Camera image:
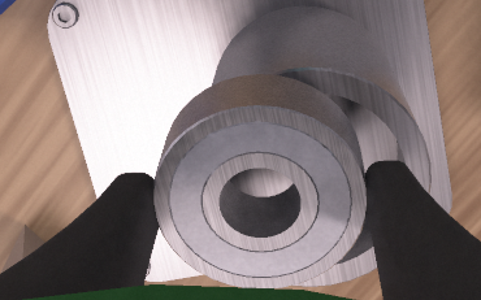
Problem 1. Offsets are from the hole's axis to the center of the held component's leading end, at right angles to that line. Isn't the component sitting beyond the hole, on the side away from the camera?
No

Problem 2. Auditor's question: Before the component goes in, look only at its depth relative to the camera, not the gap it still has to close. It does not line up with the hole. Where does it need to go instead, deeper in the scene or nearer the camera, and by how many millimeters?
Deeper in the scene, 4.7 mm

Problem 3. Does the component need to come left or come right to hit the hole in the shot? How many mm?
Right, 8.0 mm

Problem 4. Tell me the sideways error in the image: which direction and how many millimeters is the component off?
Left, 8.0 mm

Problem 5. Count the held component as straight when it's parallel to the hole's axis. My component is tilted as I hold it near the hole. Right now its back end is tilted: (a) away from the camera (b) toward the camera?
a

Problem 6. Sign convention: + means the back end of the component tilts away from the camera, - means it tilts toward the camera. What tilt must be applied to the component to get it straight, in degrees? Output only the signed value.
-5.6

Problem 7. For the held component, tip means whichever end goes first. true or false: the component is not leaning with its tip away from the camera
true
